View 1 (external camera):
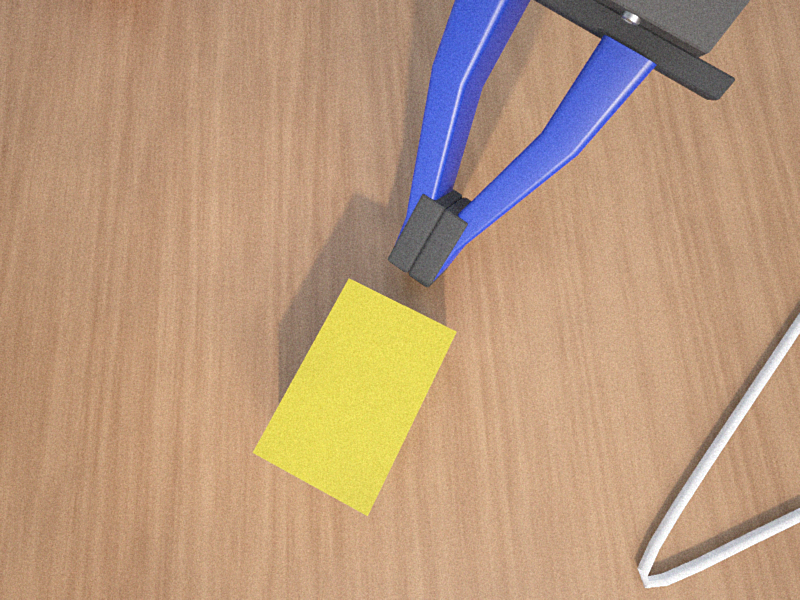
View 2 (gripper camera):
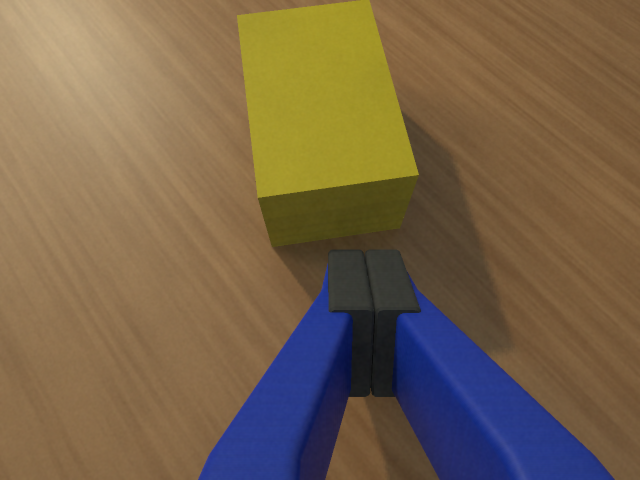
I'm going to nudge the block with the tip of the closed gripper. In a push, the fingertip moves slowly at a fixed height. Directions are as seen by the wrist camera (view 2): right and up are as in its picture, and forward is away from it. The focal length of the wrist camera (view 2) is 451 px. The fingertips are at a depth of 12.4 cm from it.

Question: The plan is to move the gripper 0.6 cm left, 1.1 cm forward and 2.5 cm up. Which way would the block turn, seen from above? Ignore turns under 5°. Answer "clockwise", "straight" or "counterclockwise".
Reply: straight

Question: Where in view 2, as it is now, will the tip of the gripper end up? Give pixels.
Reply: [340, 200]

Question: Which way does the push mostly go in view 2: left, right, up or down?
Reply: up

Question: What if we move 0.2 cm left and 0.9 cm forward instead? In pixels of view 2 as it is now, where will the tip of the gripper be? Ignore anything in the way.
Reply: [353, 284]

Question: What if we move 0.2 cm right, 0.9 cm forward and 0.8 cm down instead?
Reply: [368, 312]
